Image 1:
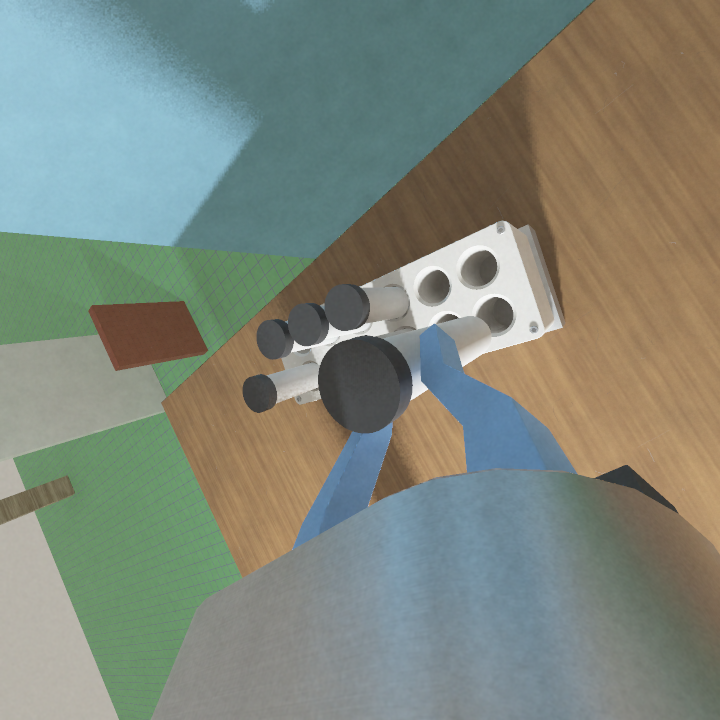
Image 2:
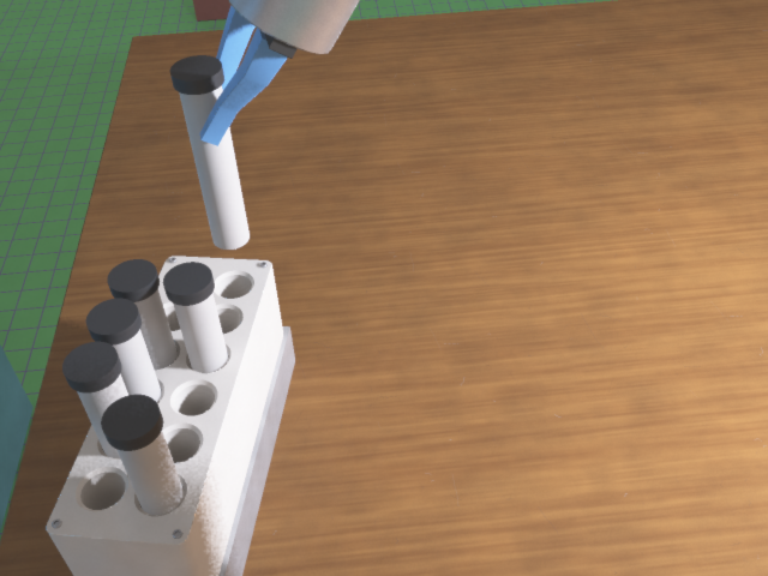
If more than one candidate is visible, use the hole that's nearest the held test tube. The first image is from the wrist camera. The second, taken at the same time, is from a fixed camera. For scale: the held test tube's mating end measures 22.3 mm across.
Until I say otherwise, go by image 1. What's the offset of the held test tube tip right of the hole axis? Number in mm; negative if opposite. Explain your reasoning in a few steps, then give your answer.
Tip at (470, 336), hole at (493, 315)
Gap along the axis ≈ 43.2 mm
Pushed straight in, it lands at (489, 328)
Its miss has a component of 3.4 px left
Scale that way ≈ 1.65 px/mm
Offset = 3.4 / 1.65 = 2.1 mm
Answer: -2.1

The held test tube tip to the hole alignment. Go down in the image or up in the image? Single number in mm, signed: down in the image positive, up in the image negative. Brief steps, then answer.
Tip at (470, 336), hole at (493, 315)
Gap along the axis ≈ 43.2 mm
Pushed straight in, it lands at (489, 328)
Its miss has a component of 13.0 px down in the image
Scale that way ≈ 1.6 px/mm
Offset = 13.0 / 1.6 = 8.1 mm
Answer: -8.1

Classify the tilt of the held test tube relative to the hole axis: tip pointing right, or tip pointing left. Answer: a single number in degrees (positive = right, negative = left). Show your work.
Tip at (470, 336)
50 mm back along its center line: (437, 351)
If it were straight, that would be at (437, 351)
The difference has a component of 0.0 px left
At about 2.29 px/mm, that's 0.0 / 2.29 = 0.0 mm
Its tail end leans asin(0.0 / 50) = 0° that way
Answer: 0

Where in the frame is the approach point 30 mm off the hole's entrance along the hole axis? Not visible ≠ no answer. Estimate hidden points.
(481, 319)

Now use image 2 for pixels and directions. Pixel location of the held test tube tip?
(231, 239)

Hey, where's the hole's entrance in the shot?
(233, 284)

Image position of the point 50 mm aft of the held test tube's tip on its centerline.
(217, 171)

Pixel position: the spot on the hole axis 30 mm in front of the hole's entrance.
(226, 249)

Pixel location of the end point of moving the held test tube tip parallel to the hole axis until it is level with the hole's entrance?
(242, 290)
